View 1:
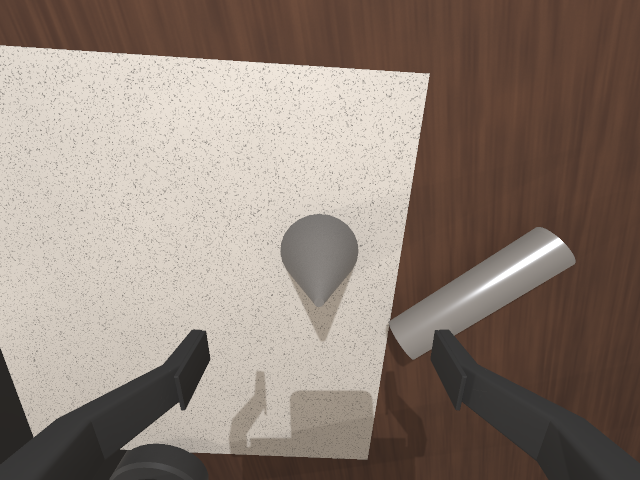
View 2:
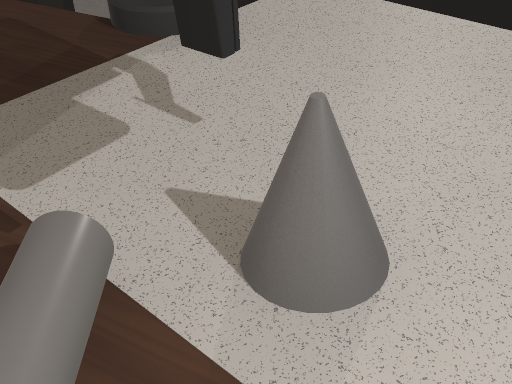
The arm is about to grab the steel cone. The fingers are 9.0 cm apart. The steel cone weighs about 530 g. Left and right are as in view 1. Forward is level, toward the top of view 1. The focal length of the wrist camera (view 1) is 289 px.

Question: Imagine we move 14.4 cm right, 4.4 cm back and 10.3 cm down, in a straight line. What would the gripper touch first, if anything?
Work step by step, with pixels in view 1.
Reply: Path of the gripper's tip: (320, 344) to (502, 303)
Height above the table: 10.5 cm to 0.2 cm
After 14.6 cm, a finger hits the solid steel rod at (417, 316).
Answer: The solid steel rod

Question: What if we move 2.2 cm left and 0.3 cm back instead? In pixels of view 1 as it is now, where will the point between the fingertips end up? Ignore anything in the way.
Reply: (266, 350)

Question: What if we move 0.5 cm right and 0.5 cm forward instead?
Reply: (332, 335)

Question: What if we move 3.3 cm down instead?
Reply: (320, 301)

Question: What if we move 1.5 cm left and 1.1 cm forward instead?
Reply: (280, 321)
